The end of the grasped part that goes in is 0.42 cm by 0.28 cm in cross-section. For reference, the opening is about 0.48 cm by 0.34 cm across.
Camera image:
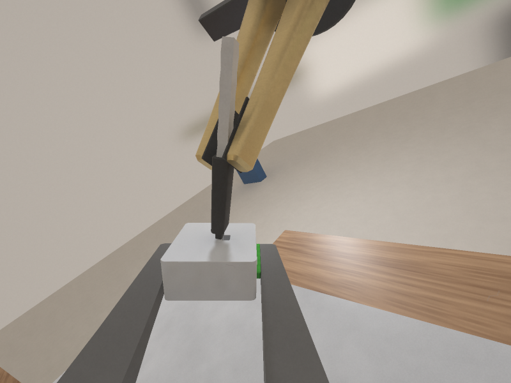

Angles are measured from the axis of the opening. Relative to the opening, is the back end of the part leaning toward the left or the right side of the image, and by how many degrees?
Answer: Toward the right side, 4 degrees
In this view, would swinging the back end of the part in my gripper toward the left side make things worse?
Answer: No
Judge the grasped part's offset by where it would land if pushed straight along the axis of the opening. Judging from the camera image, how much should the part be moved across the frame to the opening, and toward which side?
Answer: 2.6 mm toward the right
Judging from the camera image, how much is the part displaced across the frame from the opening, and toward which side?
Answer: 2.6 mm toward the left
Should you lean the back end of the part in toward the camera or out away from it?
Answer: away
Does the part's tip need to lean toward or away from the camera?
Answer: It needs to lean toward the camera.
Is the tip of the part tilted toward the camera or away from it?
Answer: away
